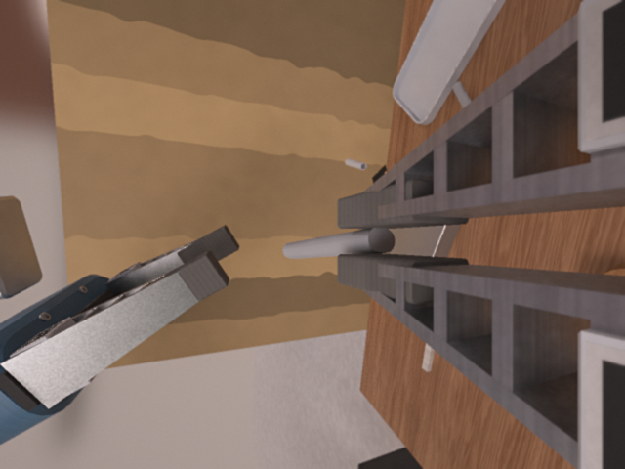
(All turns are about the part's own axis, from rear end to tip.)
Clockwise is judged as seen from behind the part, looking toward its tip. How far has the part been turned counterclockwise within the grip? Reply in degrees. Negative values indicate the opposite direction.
-7
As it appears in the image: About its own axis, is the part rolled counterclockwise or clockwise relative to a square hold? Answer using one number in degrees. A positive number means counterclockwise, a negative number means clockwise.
-7
